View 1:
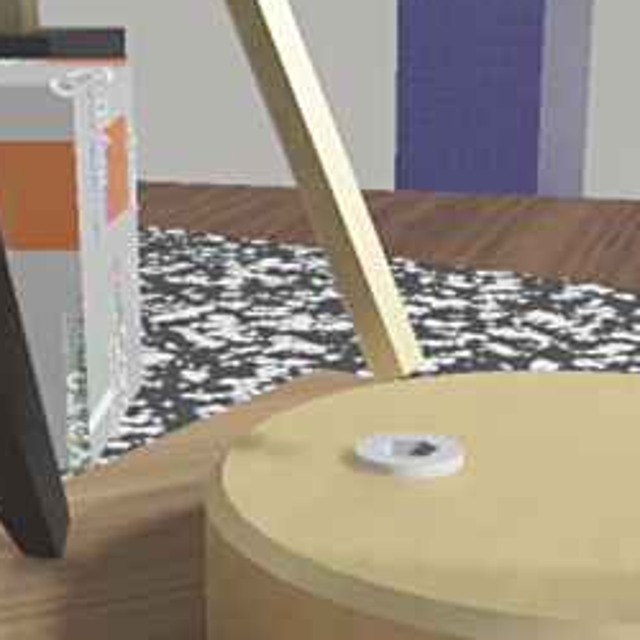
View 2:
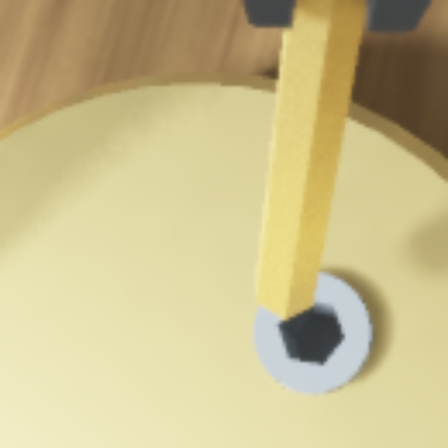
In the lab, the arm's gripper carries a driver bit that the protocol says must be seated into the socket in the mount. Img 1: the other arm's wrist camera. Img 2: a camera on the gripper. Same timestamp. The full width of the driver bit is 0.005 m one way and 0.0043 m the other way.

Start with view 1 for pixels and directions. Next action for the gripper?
Swing the driver bit's tail end 21.6 degrees right, pivoting on its tip. Twist it 17.8 degrees counterclockwise, as seen from its tail end. Move the driver bit 1.0 mm right and 1.6 mm away from the camera. Then slide it straight in.
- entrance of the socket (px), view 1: (408, 448)
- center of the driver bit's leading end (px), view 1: (399, 372)
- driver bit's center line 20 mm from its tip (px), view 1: (314, 155)
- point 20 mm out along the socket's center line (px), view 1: (412, 225)
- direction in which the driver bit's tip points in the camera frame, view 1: [0.37, 0.90, 0.22]
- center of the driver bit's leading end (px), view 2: (284, 291)
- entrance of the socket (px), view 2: (311, 331)
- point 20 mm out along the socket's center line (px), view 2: (250, 281)
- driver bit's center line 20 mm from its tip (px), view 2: (302, 164)
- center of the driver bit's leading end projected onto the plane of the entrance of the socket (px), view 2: (305, 309)
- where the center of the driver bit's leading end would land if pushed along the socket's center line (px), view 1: (397, 453)
